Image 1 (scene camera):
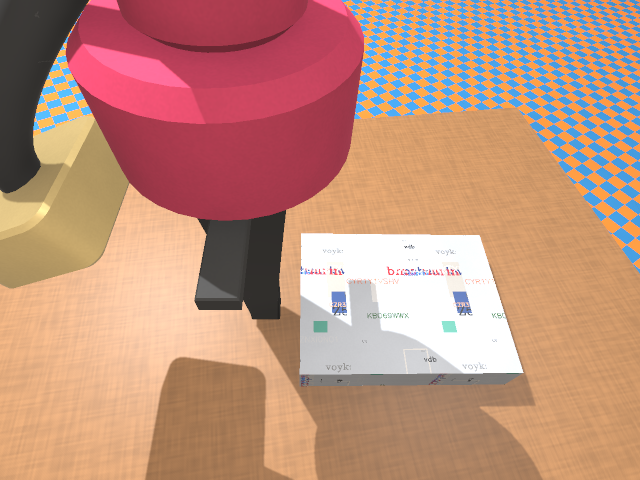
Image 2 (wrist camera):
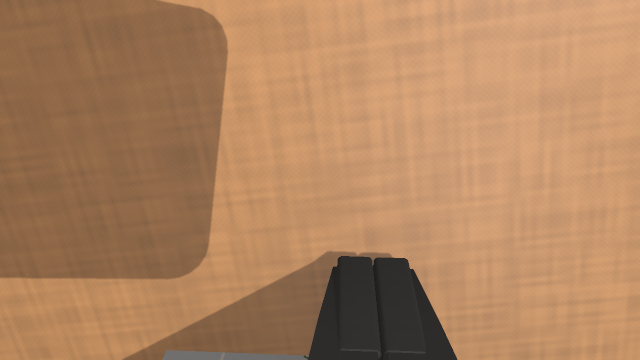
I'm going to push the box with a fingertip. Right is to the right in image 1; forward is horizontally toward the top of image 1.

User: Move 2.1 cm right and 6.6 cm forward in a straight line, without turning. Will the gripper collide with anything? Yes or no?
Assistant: Yes
